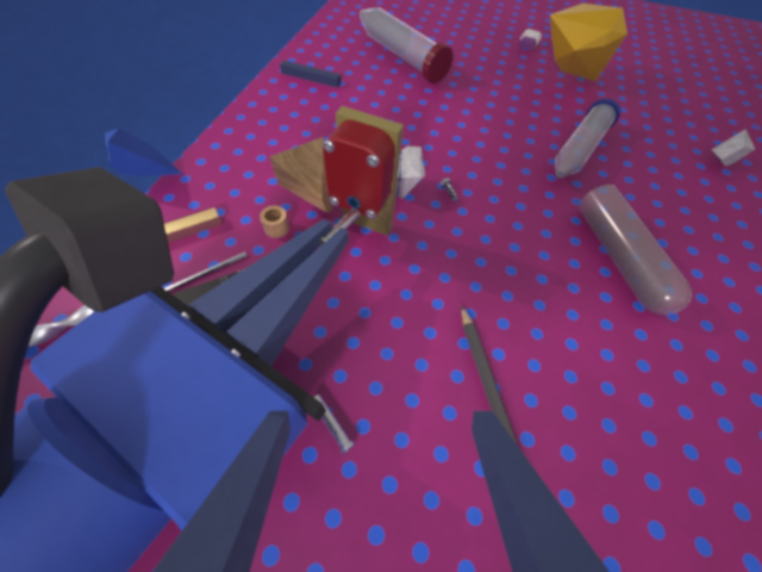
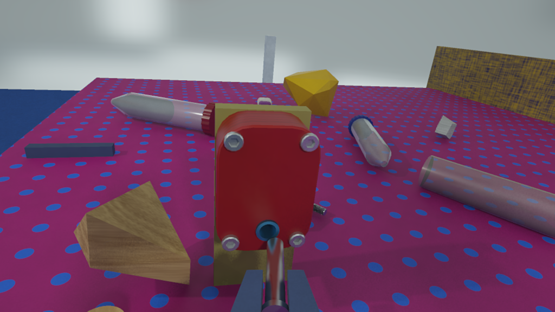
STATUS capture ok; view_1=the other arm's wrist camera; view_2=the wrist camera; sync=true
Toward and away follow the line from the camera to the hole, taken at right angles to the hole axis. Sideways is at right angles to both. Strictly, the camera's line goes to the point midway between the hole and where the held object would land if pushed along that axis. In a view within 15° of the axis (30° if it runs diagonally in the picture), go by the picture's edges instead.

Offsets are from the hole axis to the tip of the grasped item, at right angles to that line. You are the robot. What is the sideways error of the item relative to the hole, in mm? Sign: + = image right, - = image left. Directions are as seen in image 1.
+5 mm
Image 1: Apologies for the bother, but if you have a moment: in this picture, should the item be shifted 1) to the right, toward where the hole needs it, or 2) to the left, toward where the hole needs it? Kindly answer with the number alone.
2
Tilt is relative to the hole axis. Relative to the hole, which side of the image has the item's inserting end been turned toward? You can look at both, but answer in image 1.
Right
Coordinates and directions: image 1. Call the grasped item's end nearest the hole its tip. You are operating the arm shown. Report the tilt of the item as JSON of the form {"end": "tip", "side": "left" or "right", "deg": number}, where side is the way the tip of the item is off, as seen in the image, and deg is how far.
{"end": "tip", "side": "right", "deg": 10}
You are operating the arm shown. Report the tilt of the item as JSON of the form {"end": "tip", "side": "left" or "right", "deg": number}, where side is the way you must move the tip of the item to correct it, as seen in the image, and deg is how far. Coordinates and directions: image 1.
{"end": "tip", "side": "left", "deg": 10}
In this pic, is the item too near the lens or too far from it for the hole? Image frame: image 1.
Too far
